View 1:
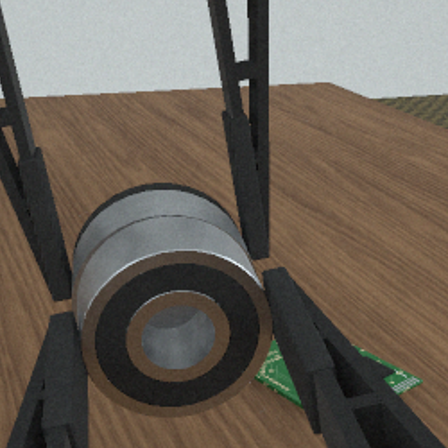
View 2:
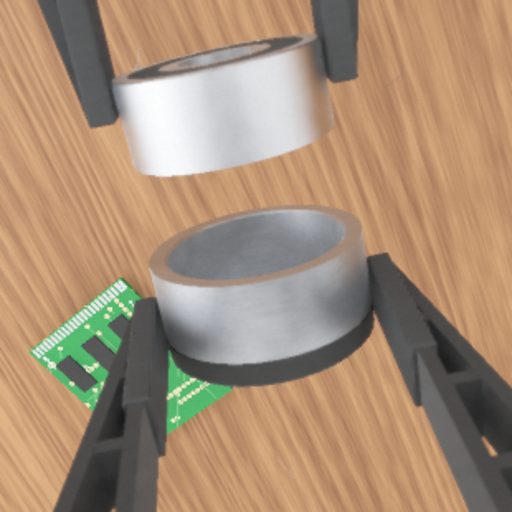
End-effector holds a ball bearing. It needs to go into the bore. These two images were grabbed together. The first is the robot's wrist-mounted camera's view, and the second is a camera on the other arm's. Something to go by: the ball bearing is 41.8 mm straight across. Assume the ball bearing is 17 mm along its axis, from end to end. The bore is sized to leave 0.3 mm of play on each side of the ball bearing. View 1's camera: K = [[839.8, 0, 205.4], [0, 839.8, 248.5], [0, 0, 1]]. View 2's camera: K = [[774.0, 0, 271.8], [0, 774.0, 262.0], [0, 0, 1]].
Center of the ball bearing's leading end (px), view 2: [234, 142]
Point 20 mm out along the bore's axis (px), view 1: [174, 340]
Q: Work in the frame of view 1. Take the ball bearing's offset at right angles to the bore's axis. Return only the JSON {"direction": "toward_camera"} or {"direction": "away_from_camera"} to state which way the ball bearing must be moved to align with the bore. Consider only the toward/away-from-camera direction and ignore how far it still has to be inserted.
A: {"direction": "away_from_camera"}
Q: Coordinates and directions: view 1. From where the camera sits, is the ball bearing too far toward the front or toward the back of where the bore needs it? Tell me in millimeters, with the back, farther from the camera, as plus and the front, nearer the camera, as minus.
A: -16 mm
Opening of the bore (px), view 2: [254, 241]
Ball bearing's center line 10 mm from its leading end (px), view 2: [223, 94]
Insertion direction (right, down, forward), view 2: [0.17, 0.92, 0.37]
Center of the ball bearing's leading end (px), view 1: [167, 299]
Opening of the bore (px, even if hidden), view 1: [167, 302]
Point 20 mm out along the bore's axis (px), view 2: [239, 159]
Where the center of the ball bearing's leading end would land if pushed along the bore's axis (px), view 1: [157, 249]
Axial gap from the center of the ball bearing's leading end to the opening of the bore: 27 mm
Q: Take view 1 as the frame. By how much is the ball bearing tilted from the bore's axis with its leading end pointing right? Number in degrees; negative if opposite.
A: -2
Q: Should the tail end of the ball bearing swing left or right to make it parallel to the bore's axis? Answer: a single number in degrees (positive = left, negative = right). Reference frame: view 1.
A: 2
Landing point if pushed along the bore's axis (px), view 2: [257, 265]
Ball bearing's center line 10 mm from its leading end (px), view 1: [173, 320]
